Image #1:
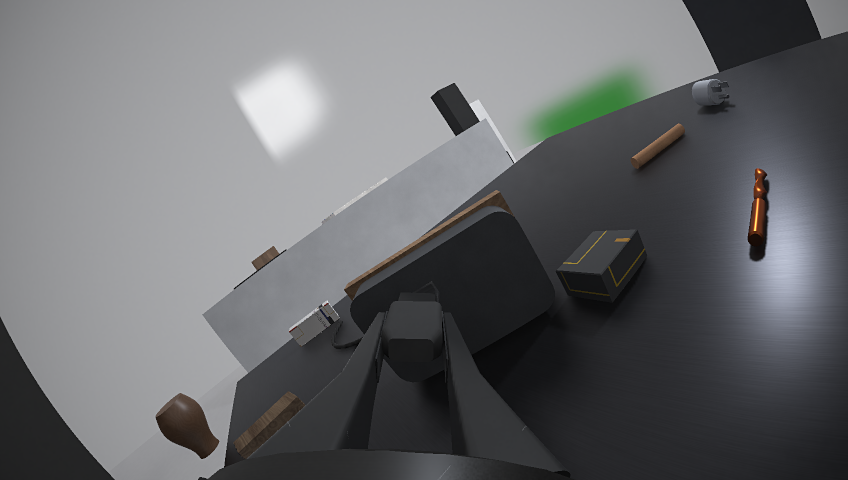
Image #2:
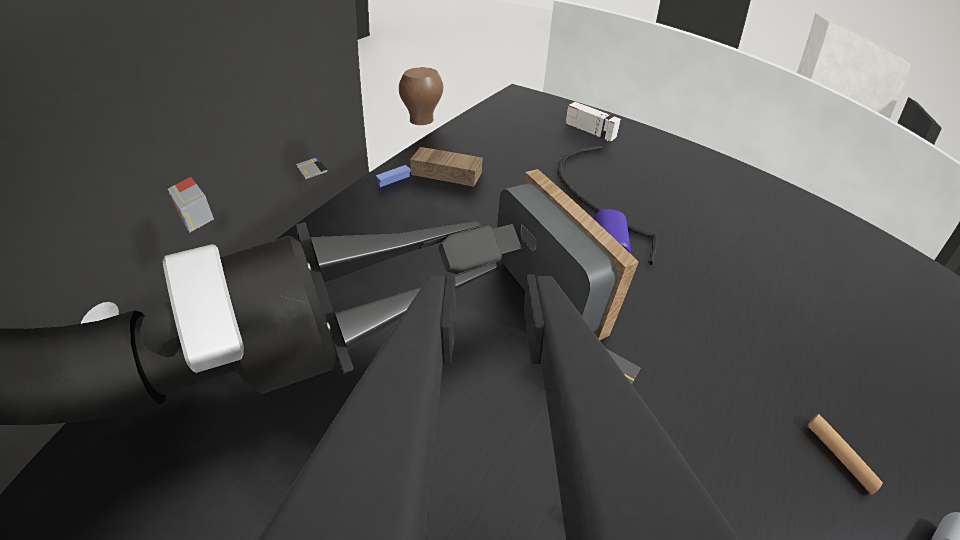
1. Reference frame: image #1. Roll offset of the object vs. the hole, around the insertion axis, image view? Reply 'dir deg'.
cw 33
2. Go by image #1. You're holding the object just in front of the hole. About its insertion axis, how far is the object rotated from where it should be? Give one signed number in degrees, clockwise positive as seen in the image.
+33°
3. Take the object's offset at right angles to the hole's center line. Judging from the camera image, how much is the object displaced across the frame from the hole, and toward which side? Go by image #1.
2.3 mm toward the left
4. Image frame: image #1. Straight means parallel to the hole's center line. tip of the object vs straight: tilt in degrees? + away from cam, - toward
+2°
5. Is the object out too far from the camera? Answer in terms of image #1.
No
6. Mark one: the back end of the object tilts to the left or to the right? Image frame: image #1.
left
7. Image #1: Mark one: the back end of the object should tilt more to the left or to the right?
right
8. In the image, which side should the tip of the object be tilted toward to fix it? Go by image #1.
Left
